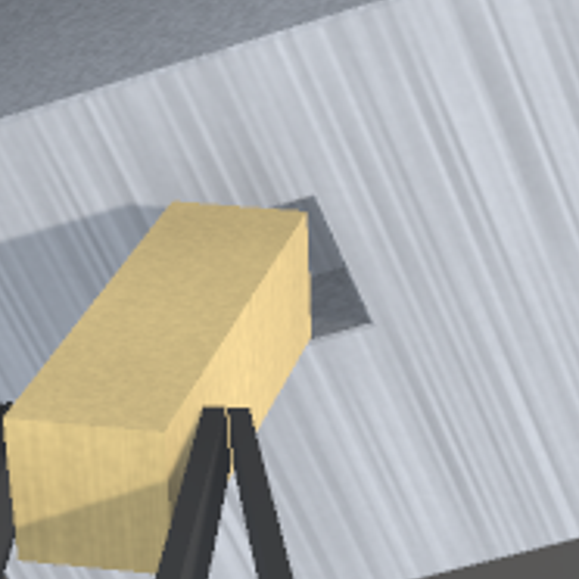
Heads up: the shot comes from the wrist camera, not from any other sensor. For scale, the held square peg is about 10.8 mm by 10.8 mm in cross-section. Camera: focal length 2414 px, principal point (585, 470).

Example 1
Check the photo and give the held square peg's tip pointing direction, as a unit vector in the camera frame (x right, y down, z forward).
[0.14, -0.47, 0.87]
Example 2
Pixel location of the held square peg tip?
(242, 269)
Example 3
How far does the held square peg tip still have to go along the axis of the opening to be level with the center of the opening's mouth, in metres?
0.0038 m
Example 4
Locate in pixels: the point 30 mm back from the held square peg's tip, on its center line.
(125, 444)
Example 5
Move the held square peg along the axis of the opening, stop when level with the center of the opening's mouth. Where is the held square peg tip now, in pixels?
(250, 245)
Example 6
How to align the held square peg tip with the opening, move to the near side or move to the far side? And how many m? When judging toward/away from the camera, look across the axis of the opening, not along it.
Far side, 0.0028 m
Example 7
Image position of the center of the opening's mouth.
(271, 282)
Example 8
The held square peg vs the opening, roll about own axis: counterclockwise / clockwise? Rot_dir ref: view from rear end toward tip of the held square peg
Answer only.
Clockwise
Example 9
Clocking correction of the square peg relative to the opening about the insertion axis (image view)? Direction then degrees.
CCW 19.8 deg
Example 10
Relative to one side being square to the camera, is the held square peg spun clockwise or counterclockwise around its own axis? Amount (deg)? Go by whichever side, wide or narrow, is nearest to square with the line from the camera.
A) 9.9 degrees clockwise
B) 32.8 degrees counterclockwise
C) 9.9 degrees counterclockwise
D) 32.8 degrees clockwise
B
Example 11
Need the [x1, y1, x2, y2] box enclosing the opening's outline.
[171, 198, 369, 363]
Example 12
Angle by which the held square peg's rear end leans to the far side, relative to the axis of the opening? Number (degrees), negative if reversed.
-3.9
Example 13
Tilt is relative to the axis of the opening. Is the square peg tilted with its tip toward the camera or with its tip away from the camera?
It's tilted 3.9° with its tip away from the camera.
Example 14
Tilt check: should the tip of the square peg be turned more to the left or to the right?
left
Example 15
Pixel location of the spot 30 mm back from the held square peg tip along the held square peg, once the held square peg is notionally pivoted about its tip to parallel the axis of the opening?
(172, 486)
